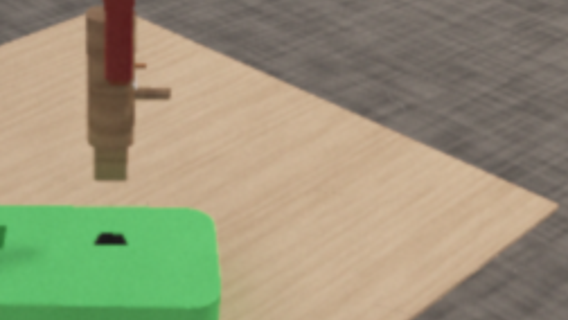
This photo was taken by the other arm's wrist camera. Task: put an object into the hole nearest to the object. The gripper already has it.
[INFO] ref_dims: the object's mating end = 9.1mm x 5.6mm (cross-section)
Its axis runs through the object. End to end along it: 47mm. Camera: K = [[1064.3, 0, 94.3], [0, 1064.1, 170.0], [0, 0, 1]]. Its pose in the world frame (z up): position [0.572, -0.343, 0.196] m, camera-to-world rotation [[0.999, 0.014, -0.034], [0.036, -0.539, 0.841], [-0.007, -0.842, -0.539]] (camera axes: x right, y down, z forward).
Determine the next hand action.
It's lined up and straight, so push it straight in.
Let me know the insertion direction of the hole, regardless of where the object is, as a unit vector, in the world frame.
[0.00, 0.00, -1.00]
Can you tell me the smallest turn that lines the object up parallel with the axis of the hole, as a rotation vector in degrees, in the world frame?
[0, 0, 0]
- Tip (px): (110, 175)
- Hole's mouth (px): (110, 239)
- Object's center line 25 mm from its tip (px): (110, 93)
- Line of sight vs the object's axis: 57°
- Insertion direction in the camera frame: [0.01, 0.84, 0.54]
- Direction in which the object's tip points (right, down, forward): [0.01, 0.84, 0.54]
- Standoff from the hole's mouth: 21 mm
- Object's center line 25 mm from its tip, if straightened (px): (110, 93)
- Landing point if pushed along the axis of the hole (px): (110, 239)
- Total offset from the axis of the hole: 0 mm
